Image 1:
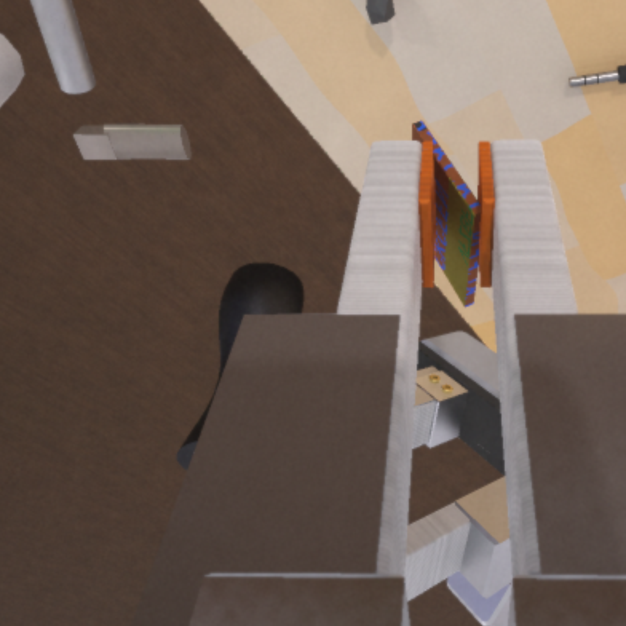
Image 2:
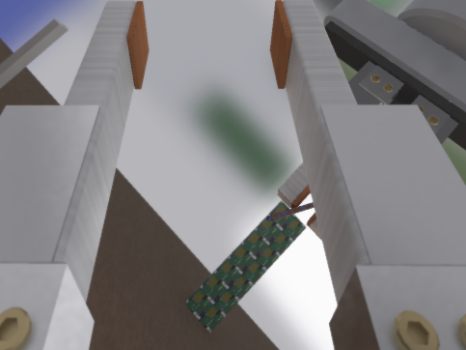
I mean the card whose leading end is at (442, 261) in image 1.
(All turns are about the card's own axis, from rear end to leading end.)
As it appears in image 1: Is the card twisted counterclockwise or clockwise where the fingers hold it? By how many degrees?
28° counterclockwise
